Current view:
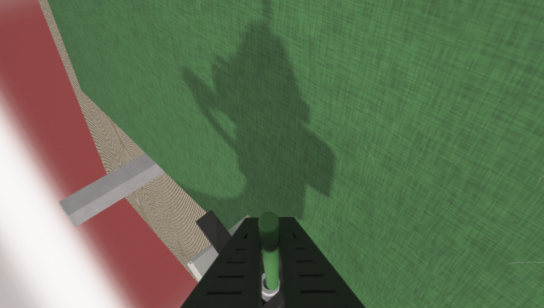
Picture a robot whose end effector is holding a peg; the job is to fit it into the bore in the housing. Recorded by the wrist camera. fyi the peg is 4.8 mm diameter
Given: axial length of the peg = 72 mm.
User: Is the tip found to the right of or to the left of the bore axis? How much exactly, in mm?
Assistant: 1 mm right

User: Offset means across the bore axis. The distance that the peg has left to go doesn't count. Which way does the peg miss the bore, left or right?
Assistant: right

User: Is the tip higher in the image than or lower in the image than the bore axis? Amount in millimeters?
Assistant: 1 mm lower

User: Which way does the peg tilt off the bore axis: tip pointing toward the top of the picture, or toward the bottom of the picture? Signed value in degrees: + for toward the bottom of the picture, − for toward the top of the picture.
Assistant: 0

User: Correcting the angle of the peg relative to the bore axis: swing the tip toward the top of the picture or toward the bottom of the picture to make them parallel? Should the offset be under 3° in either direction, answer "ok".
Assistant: ok

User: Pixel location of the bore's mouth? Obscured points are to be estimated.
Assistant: (269, 282)

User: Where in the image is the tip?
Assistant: (272, 283)

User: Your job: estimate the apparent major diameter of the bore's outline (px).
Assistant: 14

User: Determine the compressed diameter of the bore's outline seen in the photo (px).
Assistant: 13

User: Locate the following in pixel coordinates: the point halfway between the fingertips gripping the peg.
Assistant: (270, 239)

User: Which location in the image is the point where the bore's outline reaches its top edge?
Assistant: (269, 275)

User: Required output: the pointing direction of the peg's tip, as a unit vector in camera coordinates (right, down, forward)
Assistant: [0.03, 0.57, 0.82]

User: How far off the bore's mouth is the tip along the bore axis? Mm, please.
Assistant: Hard to tell when looking along the axis: probably 0 to 17 mm. A look from the side would help.

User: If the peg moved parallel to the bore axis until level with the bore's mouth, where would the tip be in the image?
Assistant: (272, 285)

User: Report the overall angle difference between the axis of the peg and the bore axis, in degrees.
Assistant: 1
